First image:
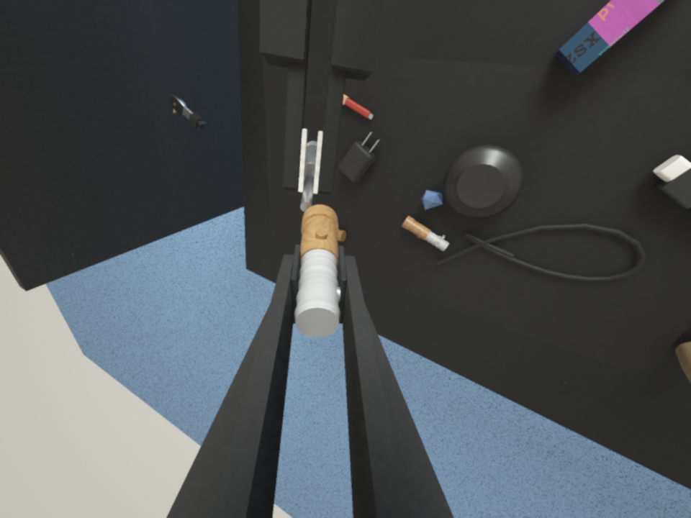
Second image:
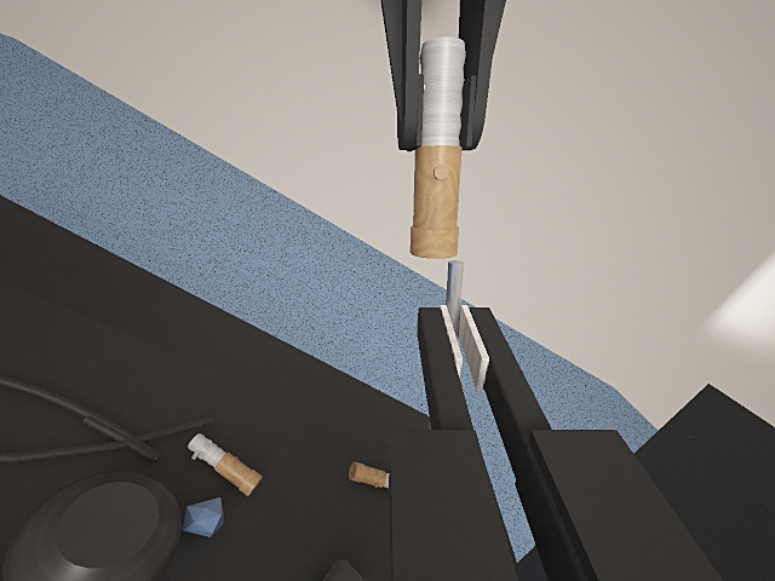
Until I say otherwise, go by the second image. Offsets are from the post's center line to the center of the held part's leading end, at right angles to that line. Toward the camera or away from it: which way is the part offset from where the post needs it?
Away
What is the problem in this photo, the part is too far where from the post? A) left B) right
A
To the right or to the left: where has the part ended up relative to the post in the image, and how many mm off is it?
To the left, 8 mm
